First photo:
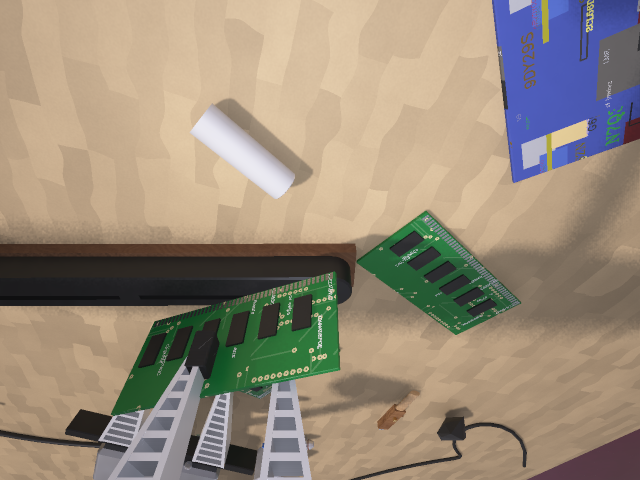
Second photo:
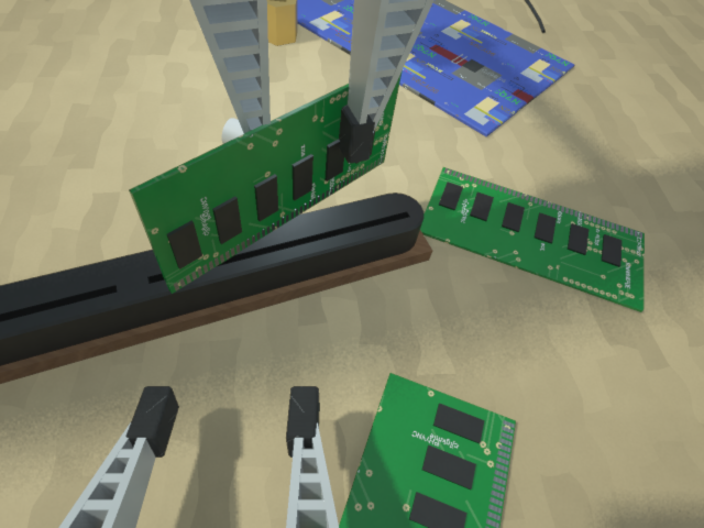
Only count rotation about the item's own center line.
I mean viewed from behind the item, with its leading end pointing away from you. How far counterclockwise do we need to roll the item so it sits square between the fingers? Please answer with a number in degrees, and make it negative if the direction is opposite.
-22
